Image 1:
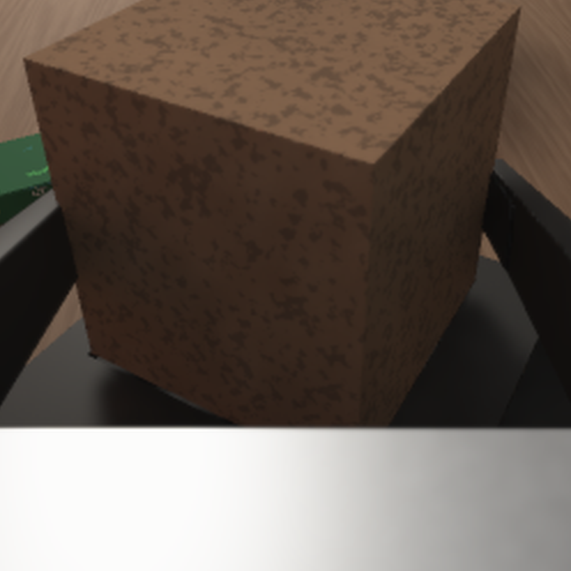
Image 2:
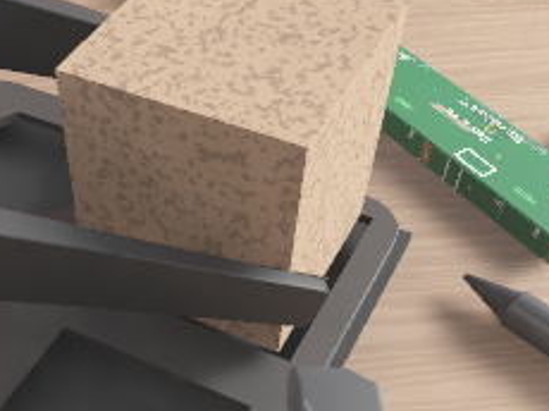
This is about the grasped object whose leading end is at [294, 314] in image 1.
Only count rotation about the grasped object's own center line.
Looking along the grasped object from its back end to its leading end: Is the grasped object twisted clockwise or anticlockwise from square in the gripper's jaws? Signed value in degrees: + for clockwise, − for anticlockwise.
+29
